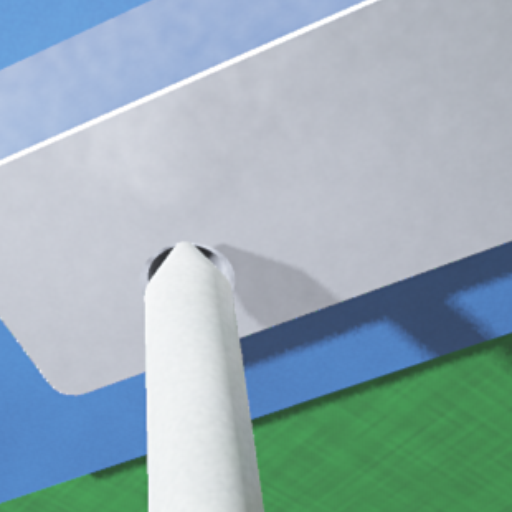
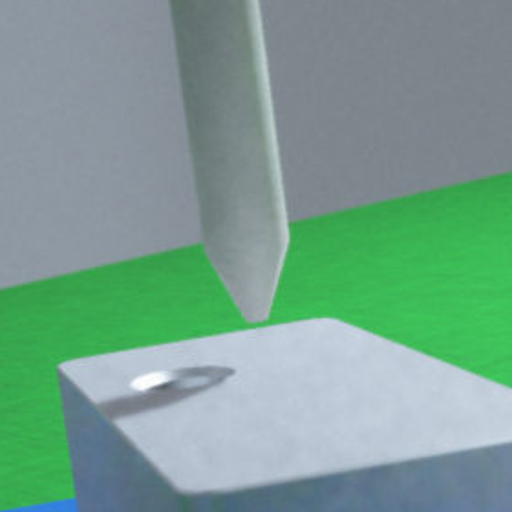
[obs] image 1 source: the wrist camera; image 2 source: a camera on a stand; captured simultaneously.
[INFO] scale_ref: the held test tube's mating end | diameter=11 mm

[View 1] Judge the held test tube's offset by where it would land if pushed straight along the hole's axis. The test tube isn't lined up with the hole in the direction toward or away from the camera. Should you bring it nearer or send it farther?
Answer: Farther
